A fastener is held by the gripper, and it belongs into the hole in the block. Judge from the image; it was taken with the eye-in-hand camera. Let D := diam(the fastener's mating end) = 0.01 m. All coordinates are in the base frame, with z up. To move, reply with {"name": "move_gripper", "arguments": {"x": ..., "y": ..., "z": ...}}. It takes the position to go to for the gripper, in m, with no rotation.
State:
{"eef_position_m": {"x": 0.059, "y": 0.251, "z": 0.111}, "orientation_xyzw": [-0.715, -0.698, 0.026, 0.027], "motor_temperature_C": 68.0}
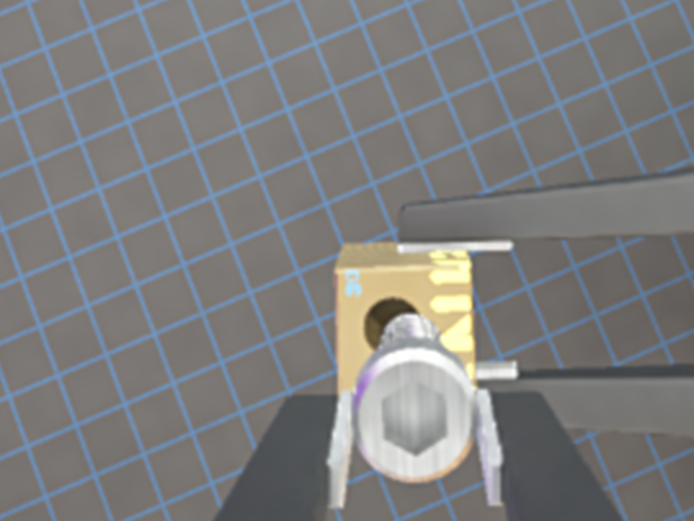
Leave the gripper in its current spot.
{"name": "move_gripper", "arguments": {"x": 0.059, "y": 0.251, "z": 0.111}}
